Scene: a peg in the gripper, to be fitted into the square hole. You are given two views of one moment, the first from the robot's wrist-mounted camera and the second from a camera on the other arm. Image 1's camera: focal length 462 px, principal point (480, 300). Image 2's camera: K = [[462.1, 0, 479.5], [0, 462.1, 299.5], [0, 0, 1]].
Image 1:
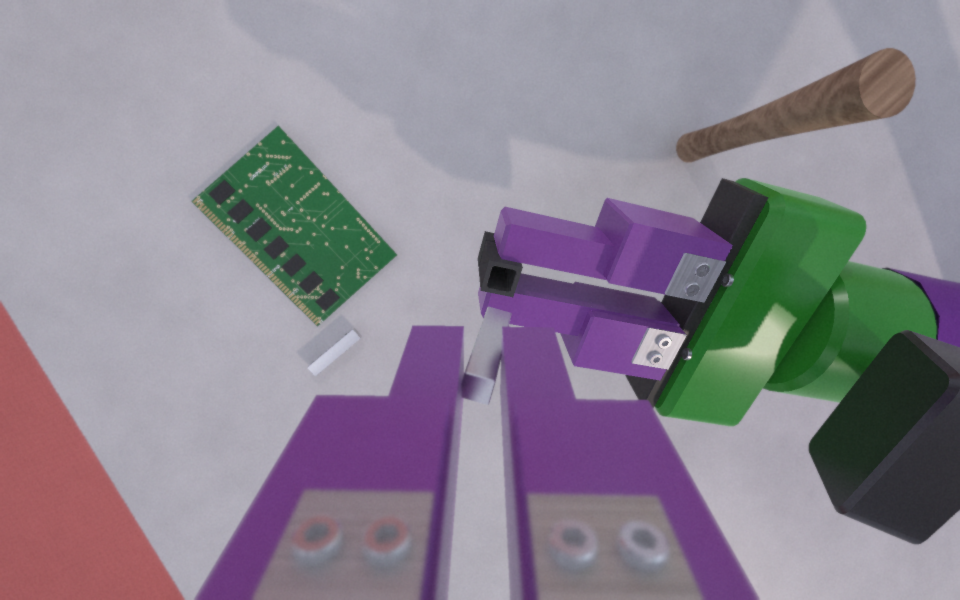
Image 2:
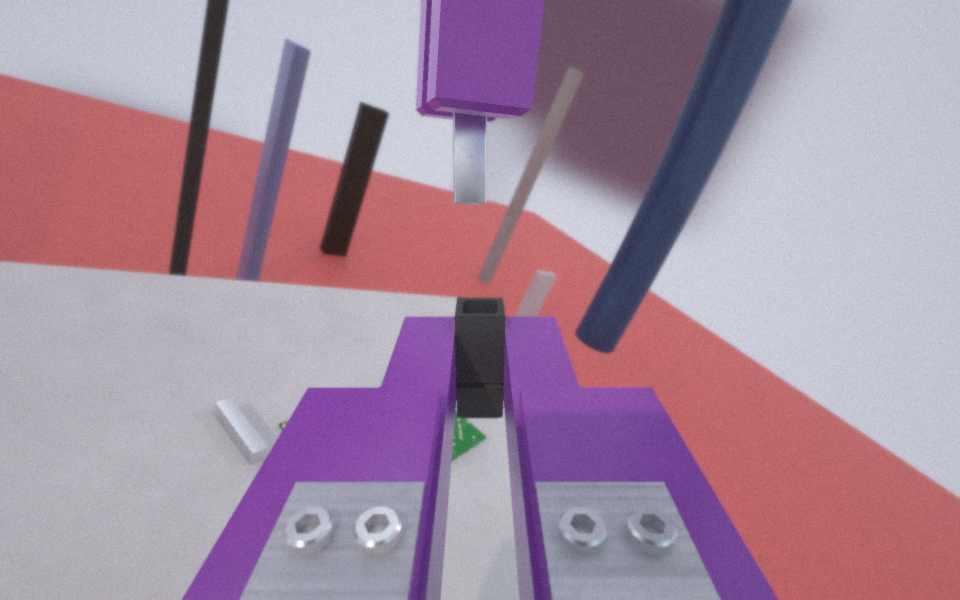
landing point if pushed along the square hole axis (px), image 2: (470, 301)
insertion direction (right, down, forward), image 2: [0.00, 0.93, 0.37]
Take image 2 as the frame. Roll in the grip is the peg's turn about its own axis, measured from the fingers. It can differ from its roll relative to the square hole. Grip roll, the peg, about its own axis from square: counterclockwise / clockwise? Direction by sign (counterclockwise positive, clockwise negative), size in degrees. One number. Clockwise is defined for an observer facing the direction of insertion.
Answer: -12
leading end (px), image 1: (497, 320)
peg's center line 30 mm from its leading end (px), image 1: (480, 375)
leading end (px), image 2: (470, 204)
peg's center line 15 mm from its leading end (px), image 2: (469, 138)
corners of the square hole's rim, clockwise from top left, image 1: (492, 265), (516, 270), (510, 292), (486, 287)
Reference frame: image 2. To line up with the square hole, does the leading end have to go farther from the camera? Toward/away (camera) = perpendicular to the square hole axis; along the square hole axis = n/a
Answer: no
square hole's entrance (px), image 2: (480, 306)
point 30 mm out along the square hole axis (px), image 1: (509, 323)
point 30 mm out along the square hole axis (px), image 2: (480, 186)
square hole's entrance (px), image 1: (501, 279)
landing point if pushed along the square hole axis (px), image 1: (491, 283)
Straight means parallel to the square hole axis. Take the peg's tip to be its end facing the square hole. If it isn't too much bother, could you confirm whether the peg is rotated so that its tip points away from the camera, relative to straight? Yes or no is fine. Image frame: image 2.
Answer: No
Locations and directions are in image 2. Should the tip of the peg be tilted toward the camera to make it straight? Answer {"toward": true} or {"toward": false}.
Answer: {"toward": false}
